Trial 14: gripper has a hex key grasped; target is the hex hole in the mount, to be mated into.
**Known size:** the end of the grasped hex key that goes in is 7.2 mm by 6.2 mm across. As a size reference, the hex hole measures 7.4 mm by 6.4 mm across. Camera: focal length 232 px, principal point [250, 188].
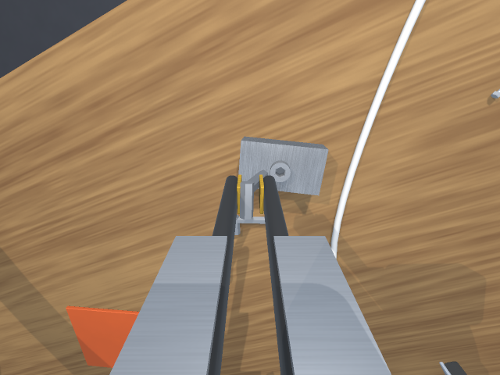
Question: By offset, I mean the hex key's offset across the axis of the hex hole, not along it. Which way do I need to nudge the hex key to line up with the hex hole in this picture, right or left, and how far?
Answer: Right, 11.8 mm

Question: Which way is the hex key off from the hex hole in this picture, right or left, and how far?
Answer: Left, 11.8 mm

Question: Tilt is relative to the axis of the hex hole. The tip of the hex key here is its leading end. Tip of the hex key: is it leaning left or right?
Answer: Right.

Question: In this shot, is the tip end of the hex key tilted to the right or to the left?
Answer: It's tilted to the right.

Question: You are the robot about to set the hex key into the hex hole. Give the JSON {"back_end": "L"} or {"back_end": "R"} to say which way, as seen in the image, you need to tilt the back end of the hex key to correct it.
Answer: {"back_end": "R"}

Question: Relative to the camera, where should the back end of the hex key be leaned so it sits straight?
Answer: Away from the camera

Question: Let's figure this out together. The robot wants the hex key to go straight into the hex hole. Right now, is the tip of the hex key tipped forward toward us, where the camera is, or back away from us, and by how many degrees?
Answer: Back away from us, 7 degrees.

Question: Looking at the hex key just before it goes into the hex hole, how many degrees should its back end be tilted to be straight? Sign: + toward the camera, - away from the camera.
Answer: -7°

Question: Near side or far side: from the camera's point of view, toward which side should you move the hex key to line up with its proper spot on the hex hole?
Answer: Far side
